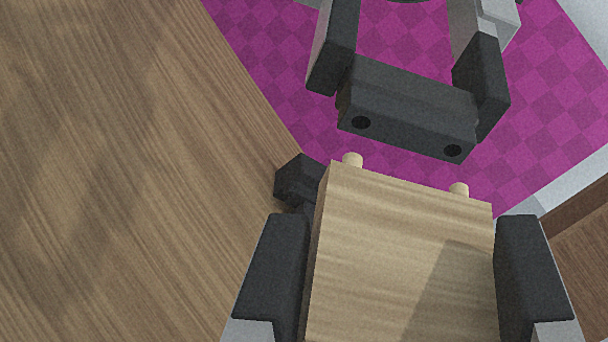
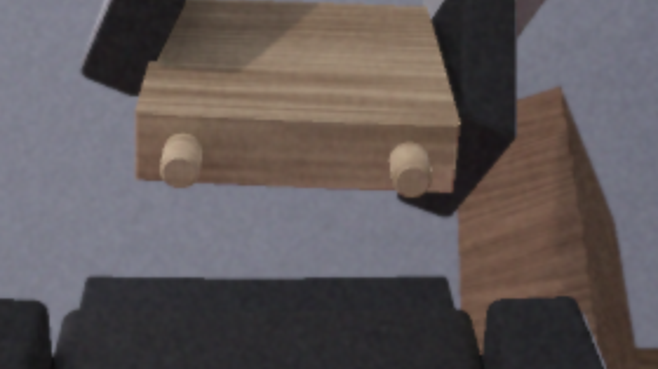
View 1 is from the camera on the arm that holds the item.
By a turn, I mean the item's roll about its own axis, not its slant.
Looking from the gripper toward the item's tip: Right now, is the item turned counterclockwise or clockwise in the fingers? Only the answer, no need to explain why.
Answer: clockwise
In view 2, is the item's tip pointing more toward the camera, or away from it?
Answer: toward
